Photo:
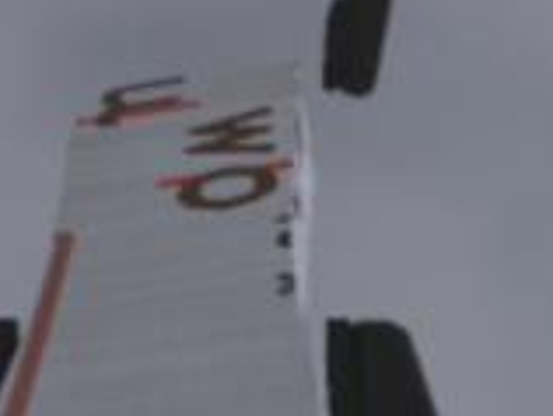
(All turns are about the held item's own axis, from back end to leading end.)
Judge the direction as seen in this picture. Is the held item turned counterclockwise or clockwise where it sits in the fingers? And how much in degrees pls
10 deg counterclockwise
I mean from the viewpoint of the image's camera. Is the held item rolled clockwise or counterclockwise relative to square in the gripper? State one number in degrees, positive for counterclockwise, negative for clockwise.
10
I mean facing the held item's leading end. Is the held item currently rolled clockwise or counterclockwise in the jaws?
Clockwise
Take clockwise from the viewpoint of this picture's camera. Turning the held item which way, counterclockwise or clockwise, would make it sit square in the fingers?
Clockwise
